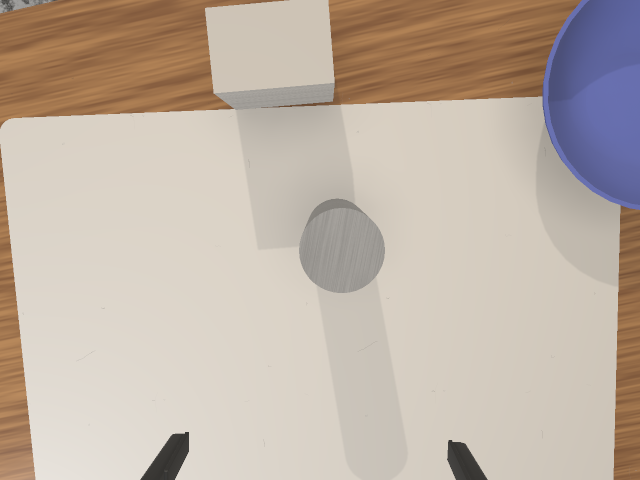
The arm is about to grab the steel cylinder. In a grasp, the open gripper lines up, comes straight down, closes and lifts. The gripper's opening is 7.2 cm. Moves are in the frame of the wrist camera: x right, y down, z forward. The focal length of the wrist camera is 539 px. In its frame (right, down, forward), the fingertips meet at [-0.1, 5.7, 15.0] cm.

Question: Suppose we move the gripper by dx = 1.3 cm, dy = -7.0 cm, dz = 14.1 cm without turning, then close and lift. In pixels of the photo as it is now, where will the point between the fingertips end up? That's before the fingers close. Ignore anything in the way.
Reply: [343, 216]

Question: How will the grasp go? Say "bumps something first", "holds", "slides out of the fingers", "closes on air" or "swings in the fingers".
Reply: slides out of the fingers
